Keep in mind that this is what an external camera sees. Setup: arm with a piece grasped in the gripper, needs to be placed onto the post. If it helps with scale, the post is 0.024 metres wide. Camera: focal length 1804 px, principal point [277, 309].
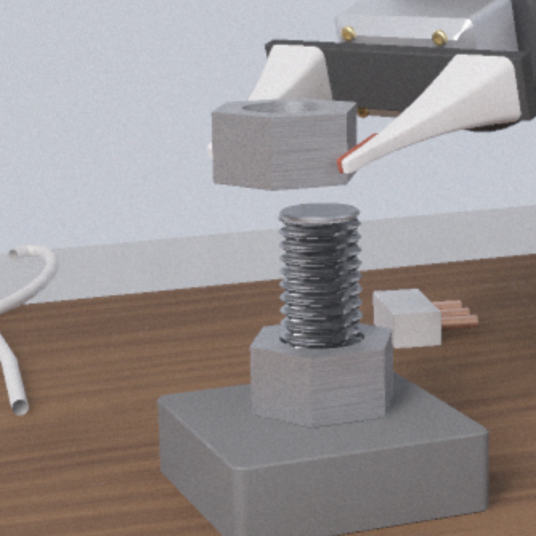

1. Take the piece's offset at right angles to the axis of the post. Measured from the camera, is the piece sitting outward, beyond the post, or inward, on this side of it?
Outward

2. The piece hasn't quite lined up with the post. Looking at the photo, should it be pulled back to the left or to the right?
It should be pulled back to the right.

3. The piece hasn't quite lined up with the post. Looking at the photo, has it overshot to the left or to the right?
It has overshot to the left.
